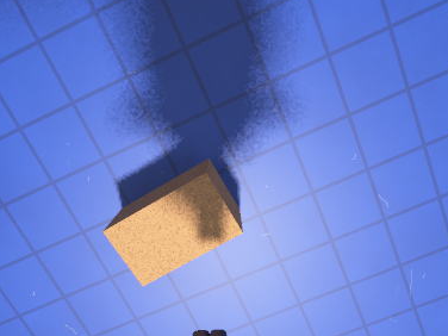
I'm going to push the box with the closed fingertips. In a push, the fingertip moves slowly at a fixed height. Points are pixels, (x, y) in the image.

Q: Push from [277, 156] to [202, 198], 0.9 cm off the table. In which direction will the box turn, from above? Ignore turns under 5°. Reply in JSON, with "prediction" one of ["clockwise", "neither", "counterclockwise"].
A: {"prediction": "neither"}
